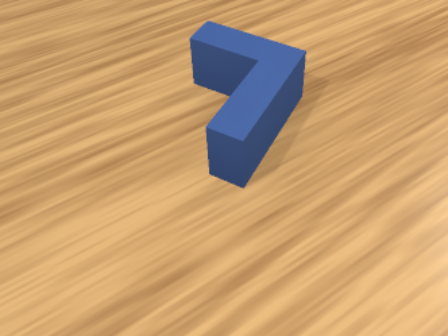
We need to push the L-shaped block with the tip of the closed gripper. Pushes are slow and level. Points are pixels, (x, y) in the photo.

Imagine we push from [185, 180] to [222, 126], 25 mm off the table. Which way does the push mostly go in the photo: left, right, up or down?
up

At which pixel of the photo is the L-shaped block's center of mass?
[249, 91]

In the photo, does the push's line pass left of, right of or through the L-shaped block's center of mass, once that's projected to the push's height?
Through it

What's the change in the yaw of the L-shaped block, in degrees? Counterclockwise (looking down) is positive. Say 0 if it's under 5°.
0
